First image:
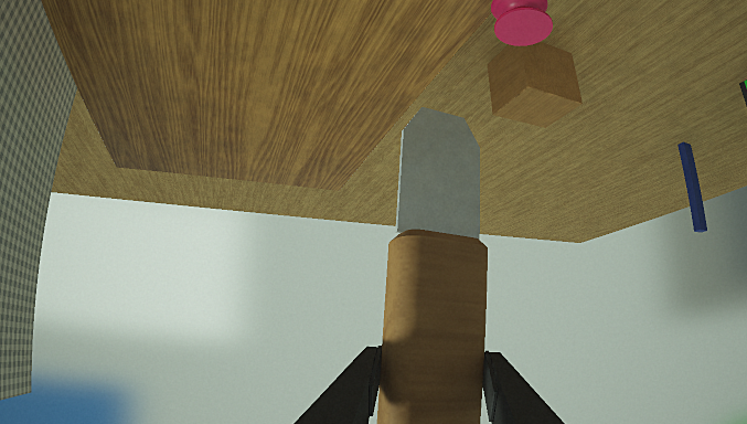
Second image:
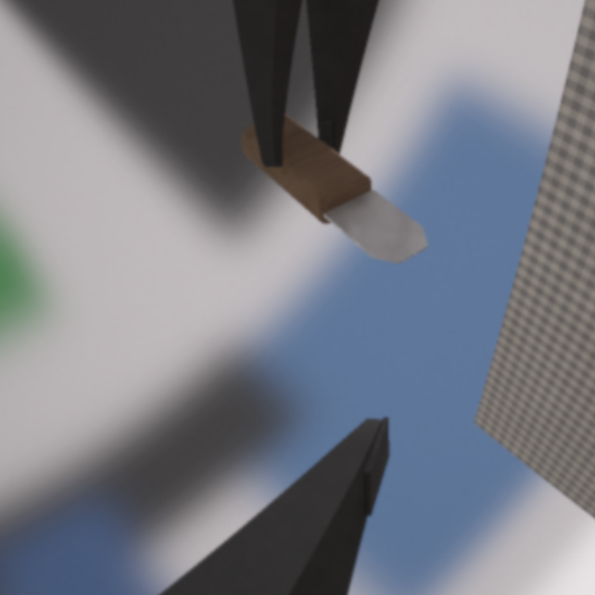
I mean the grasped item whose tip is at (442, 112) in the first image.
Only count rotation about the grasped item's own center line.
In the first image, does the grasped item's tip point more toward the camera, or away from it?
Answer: away
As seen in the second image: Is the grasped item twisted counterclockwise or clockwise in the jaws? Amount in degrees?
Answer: 24° counterclockwise
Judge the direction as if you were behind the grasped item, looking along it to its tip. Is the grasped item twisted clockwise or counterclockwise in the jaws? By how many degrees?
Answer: 24° clockwise
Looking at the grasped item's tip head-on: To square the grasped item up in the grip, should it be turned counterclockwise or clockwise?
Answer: clockwise
